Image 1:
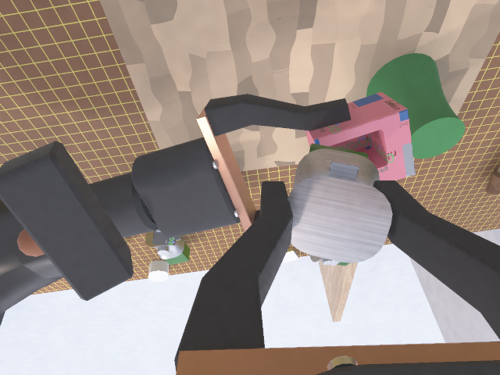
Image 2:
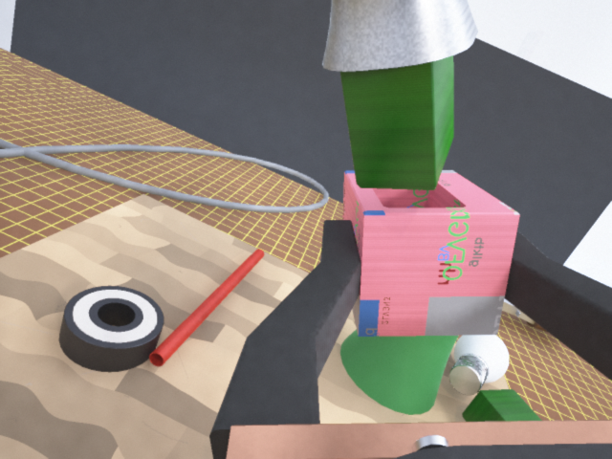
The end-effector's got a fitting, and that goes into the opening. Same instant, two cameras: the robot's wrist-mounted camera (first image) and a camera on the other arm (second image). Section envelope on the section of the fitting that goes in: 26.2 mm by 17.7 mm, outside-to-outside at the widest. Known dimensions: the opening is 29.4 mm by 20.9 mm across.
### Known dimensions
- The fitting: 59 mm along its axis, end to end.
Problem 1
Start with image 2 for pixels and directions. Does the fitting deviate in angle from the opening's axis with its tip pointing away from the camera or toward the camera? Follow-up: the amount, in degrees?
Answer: 15° away
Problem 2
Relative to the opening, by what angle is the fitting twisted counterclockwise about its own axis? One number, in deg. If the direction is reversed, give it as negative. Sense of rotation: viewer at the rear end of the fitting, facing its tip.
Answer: -26
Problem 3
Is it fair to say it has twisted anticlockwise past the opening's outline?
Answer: No
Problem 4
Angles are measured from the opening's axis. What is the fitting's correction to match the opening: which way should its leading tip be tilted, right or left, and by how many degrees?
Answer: Left, 8 degrees
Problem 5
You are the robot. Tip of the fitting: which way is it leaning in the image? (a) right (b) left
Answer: a
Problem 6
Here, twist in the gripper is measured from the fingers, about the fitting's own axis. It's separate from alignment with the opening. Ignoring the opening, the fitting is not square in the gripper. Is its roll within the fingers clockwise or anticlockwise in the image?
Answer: Clockwise
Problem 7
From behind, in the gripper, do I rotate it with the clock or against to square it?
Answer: against
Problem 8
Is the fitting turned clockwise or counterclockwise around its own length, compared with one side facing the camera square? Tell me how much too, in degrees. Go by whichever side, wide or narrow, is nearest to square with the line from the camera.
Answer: 14° clockwise
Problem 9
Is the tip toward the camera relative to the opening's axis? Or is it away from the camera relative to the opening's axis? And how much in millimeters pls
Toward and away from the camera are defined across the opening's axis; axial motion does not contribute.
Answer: 14.5 mm toward
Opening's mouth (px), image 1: (357, 156)
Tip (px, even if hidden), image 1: (334, 165)
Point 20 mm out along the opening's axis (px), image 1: (370, 174)
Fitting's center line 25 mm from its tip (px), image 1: (334, 183)
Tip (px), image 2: (407, 163)
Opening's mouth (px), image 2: (411, 191)
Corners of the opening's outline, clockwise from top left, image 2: (366, 179), (433, 179), (468, 207), (384, 208)
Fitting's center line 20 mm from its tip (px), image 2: (402, 79)
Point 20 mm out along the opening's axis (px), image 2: (418, 118)
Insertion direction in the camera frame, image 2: [0.00, 0.94, 0.35]
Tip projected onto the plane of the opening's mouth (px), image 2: (404, 206)
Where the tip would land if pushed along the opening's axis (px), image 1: (329, 155)
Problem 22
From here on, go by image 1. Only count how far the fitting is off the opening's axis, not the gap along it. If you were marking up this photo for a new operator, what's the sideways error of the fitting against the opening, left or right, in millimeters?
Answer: Left, 14.5 mm
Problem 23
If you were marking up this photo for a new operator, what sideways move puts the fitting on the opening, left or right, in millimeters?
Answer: Right, 14.5 mm
